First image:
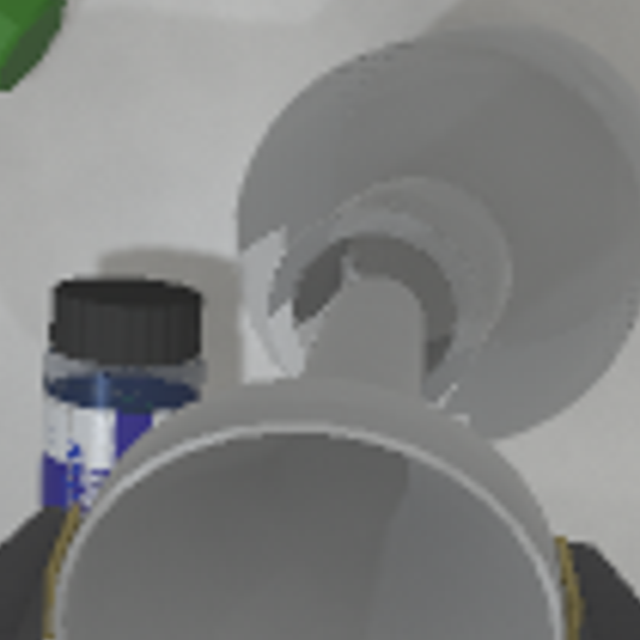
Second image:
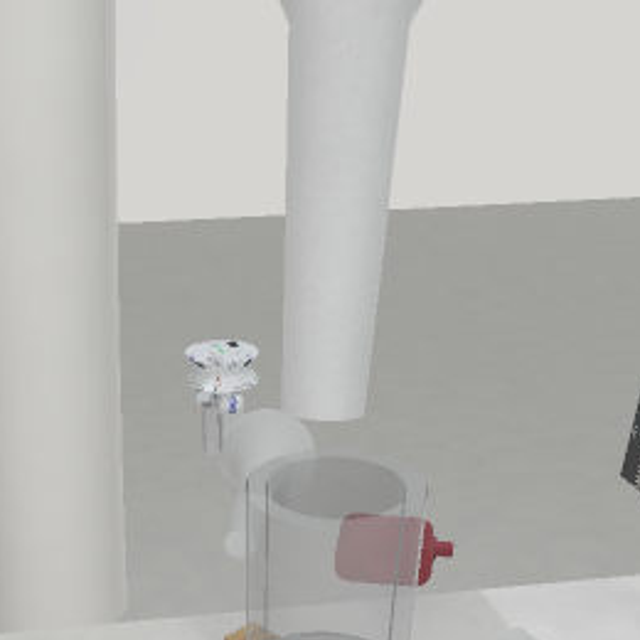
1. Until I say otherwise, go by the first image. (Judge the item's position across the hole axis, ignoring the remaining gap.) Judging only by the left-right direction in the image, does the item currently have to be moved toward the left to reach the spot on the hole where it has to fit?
Yes
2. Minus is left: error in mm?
2.2 mm
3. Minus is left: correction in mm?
-2.2 mm
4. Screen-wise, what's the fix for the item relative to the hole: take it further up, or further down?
Take it further down on the screen.
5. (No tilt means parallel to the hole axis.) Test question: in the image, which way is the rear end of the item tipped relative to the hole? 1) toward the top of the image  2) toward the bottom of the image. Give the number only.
2
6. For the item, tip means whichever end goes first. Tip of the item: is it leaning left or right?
Left.
